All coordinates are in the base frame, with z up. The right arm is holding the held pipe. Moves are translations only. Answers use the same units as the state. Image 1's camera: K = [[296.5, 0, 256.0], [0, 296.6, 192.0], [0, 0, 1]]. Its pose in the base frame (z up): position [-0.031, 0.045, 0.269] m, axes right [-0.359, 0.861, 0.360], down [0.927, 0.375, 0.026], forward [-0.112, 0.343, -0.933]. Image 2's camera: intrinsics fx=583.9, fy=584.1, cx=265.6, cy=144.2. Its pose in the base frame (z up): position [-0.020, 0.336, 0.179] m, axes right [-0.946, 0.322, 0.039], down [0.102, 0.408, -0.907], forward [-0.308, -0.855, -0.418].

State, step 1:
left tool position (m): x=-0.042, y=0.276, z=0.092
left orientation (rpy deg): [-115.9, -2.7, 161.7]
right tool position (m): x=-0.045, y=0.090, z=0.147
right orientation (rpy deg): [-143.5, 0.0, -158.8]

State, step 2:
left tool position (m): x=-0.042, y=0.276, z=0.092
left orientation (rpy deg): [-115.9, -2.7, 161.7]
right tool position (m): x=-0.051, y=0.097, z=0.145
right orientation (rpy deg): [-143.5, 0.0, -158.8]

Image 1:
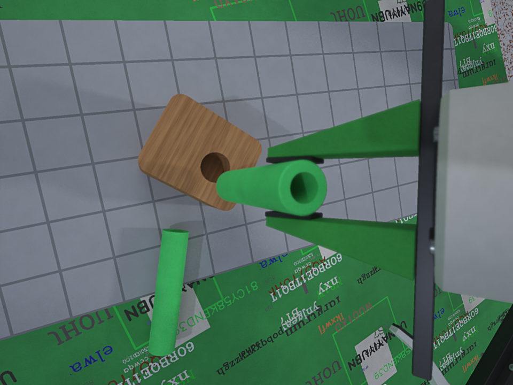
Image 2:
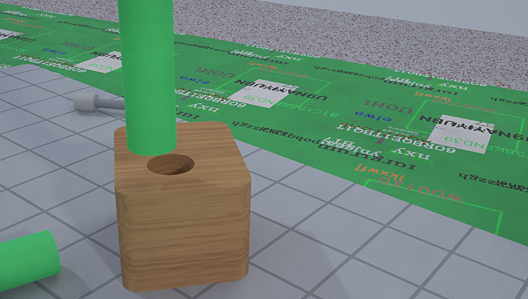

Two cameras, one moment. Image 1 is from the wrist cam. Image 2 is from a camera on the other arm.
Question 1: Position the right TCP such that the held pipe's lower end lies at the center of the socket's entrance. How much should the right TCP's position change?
x=-0.010, y=-0.012, z=-0.016
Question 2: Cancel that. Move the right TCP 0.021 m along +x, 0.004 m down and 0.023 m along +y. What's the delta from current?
x=0.021, y=0.023, z=-0.004
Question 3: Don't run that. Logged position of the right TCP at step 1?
x=-0.045, y=0.090, z=0.147
